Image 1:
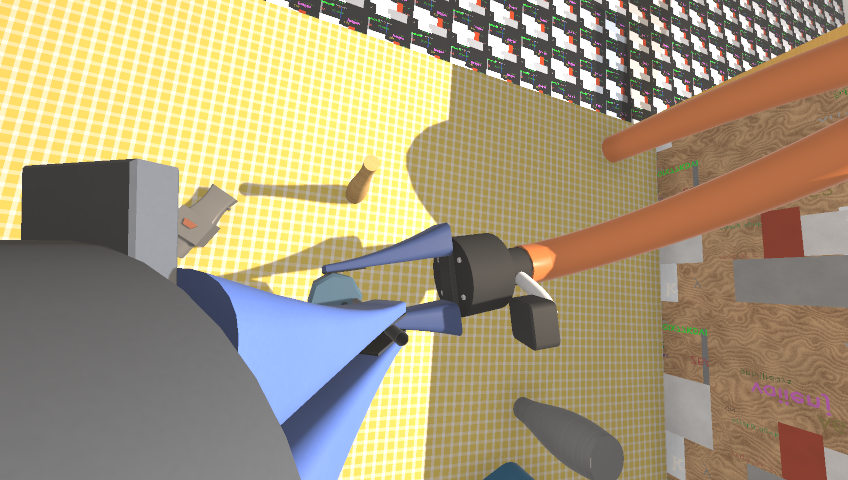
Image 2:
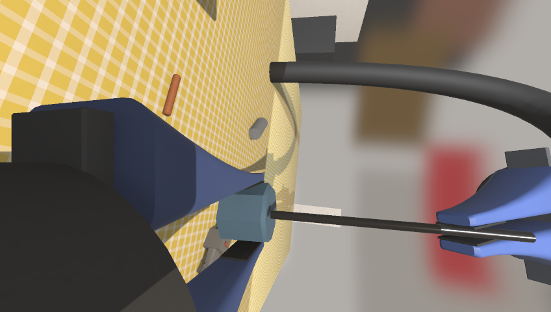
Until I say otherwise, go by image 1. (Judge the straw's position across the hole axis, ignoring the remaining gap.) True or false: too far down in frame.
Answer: False

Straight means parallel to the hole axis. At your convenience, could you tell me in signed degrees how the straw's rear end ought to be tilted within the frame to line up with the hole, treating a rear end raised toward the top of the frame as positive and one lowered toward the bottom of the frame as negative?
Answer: -2°

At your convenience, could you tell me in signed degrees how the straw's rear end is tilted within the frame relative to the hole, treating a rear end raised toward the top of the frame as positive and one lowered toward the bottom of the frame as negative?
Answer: +2°

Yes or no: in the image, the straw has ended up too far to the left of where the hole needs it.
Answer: No

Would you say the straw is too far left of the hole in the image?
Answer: No
